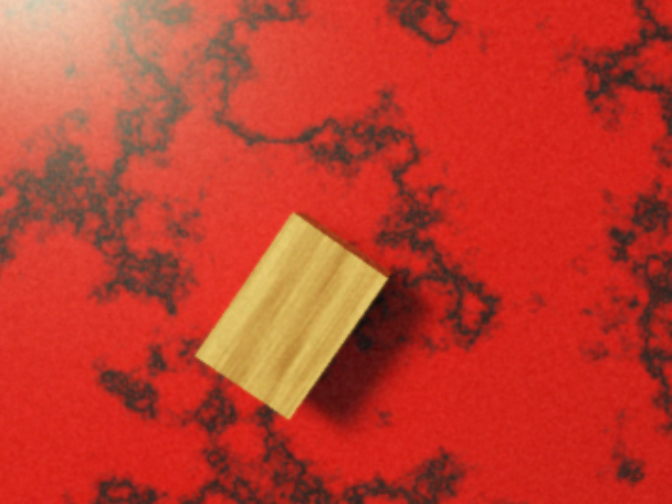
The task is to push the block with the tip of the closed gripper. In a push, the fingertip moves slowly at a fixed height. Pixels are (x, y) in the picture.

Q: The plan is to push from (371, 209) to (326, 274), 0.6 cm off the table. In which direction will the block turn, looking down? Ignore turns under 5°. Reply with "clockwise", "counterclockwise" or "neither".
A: neither
